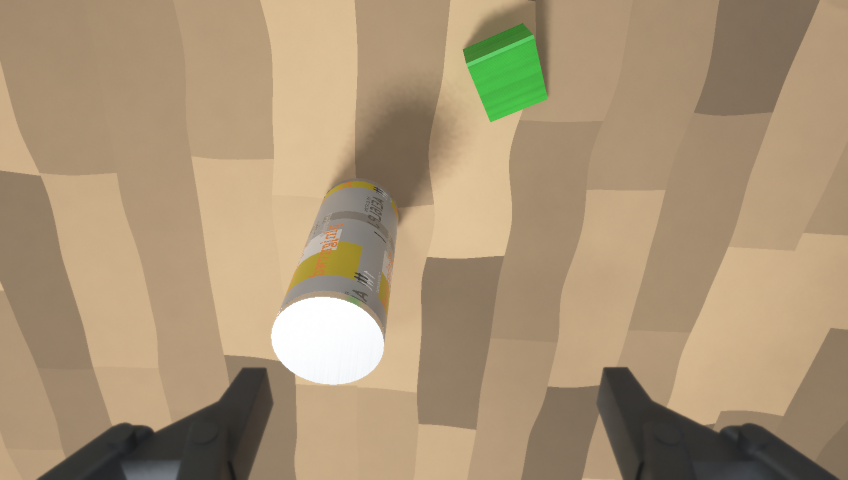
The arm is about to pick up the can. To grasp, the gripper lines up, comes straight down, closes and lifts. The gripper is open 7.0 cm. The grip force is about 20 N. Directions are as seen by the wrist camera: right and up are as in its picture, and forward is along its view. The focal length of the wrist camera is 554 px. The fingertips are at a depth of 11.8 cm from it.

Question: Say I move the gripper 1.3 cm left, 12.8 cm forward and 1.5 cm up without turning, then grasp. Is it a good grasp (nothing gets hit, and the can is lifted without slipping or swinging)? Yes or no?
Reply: No
